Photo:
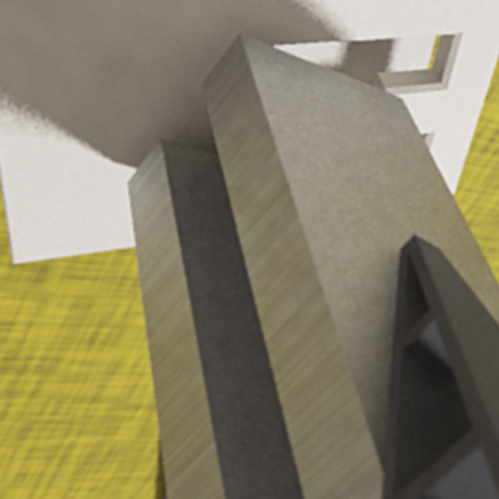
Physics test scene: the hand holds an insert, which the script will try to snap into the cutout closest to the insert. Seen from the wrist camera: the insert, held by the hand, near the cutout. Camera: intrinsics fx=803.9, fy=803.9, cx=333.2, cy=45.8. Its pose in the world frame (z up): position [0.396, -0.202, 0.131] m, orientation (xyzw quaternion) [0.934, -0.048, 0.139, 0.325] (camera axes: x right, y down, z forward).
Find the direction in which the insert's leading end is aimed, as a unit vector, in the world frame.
[0.01, 0.04, -1.00]
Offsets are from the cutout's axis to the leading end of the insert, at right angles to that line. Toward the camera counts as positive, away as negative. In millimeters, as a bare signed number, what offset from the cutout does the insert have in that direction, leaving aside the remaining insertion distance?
6.9
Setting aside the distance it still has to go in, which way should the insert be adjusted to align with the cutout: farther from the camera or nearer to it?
Farther
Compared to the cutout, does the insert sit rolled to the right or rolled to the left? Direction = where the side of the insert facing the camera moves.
Right
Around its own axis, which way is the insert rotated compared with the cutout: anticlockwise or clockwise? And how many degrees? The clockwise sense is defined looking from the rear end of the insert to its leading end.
29° clockwise
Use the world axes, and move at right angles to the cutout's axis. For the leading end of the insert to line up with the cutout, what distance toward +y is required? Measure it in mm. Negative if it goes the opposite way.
-3.1
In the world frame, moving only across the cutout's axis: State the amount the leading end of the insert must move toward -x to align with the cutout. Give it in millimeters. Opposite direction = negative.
-15.8
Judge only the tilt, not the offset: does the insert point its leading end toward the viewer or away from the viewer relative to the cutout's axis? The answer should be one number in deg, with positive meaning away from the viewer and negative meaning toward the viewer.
-2
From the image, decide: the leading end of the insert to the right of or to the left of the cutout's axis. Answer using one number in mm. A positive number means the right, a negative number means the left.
-14.5
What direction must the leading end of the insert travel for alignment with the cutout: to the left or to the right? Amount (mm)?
14.5 mm right
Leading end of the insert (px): [268, 139]
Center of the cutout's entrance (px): [348, 120]
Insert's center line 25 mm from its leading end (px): [305, 256]
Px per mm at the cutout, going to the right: 5.4
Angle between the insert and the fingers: 22°
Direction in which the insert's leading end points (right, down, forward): [-0.28, -0.62, 0.73]
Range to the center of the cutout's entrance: 14.8 cm
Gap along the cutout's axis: 3.4 mm
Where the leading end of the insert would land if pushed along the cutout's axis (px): [263, 126]
